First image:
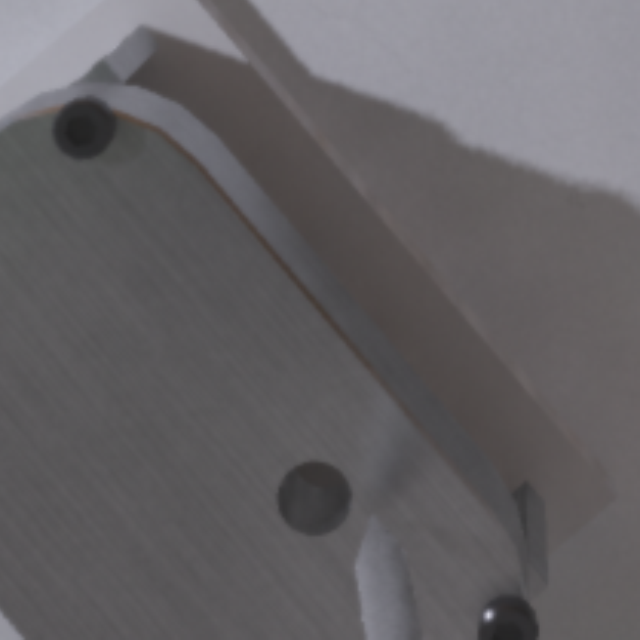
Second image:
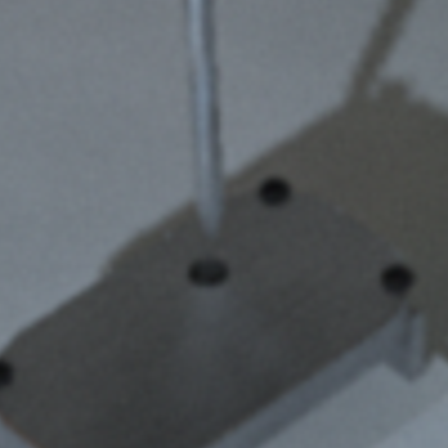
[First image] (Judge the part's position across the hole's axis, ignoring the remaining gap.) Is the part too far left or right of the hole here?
right

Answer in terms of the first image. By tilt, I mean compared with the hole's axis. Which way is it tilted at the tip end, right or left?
left

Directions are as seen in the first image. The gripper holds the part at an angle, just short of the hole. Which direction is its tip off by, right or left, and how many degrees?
Left, 11 degrees

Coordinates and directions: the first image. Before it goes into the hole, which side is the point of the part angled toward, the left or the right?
It's angled toward the left.
